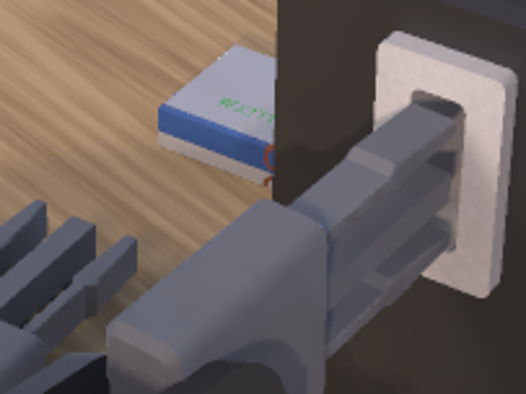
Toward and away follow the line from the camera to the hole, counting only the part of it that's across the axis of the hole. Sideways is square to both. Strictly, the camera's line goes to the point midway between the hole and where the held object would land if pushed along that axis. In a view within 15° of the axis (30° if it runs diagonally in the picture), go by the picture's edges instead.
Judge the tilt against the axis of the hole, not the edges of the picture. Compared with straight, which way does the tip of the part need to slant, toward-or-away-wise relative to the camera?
Away from the camera

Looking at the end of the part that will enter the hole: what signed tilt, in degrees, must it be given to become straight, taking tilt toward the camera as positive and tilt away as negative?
-4°
